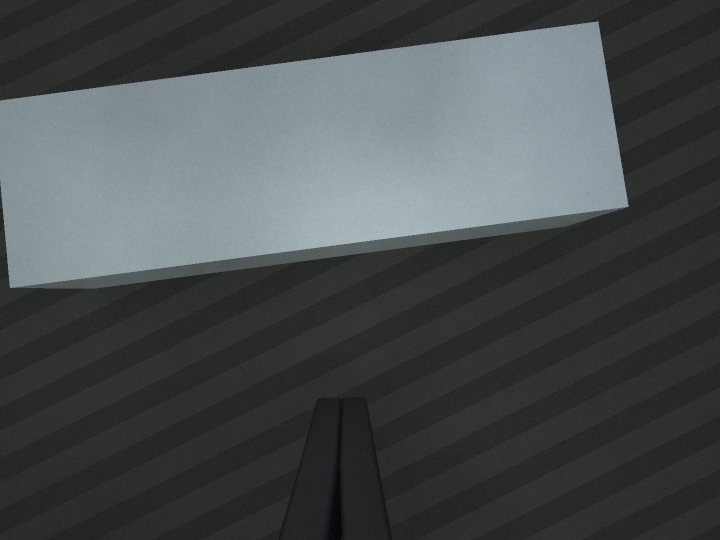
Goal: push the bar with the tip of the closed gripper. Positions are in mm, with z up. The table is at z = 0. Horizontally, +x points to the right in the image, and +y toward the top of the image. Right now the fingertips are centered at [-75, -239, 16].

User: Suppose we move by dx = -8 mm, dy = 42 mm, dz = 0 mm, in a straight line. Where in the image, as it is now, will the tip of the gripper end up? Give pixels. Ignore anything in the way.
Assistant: [310, 260]

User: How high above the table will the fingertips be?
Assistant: 16 mm

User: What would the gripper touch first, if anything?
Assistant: The bar

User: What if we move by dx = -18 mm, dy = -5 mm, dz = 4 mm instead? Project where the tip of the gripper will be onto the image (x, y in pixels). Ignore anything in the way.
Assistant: [264, 457]
